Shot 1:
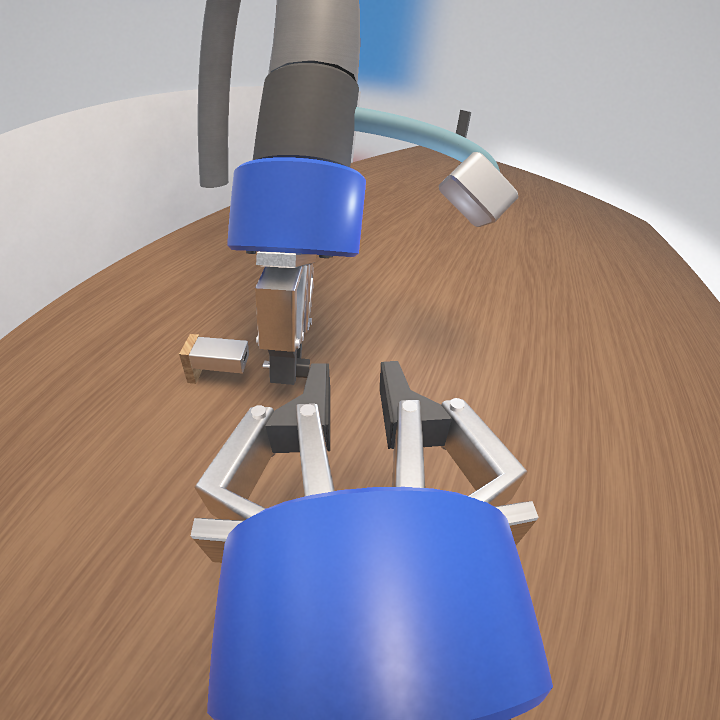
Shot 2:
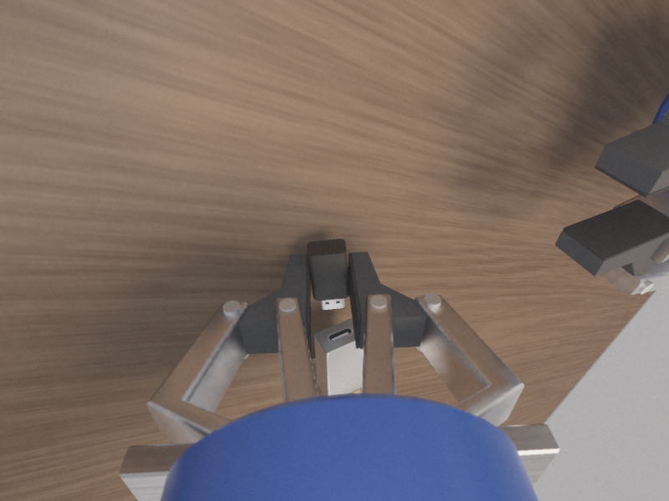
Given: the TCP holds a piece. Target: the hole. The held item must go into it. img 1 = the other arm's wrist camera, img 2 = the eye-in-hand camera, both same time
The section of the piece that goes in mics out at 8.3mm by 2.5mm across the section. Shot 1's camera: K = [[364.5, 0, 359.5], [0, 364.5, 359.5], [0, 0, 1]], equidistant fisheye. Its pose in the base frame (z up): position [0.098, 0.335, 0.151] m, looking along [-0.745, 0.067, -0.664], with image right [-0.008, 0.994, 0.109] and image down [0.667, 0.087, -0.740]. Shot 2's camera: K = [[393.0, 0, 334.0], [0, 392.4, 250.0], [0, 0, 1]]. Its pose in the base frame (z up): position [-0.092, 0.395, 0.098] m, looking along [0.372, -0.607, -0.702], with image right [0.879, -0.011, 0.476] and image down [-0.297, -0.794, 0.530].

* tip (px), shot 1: (263, 364)
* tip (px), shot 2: (333, 307)
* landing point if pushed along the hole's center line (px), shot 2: (333, 326)

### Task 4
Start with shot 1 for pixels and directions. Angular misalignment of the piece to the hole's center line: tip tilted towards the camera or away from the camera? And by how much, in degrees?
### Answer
towards, 4°
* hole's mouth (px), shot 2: (340, 334)
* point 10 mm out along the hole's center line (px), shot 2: (340, 315)
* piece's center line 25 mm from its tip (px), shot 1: (307, 368)

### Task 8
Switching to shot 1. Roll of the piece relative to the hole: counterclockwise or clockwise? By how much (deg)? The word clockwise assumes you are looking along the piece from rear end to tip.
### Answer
clockwise, 25°
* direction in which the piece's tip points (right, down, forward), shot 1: [-0.99, -0.09, -0.14]
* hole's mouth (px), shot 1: (245, 357)

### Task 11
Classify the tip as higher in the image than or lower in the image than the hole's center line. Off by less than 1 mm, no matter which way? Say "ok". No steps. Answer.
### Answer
lower

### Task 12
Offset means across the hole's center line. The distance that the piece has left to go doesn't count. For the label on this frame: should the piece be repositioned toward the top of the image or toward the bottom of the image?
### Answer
Top

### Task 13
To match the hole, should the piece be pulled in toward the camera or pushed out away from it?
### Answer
Pulled in
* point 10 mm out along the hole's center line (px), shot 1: (262, 358)
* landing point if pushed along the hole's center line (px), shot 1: (246, 362)

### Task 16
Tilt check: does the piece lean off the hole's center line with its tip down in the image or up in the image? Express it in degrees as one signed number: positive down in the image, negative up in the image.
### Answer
0
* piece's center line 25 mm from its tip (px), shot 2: (326, 249)
